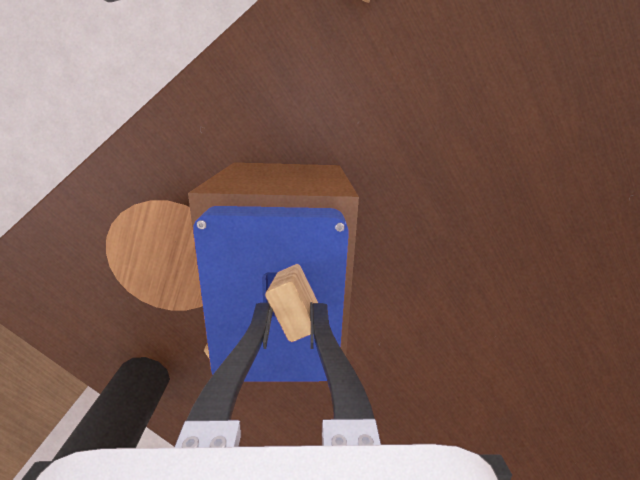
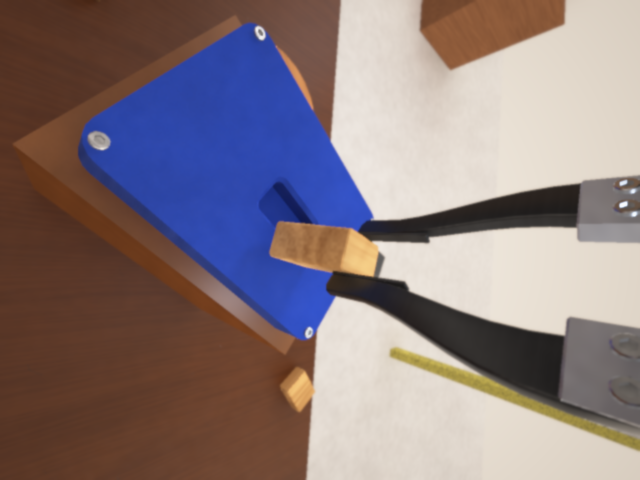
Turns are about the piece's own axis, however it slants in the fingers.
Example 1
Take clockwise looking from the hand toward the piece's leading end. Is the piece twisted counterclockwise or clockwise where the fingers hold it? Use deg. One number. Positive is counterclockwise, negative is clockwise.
26

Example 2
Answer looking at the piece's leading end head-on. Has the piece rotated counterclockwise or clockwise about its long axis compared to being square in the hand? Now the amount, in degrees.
Clockwise, 26°

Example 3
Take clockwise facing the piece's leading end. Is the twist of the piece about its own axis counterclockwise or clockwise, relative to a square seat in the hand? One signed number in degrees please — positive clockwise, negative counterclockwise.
26

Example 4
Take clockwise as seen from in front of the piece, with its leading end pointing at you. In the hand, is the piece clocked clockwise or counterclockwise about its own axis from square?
Clockwise
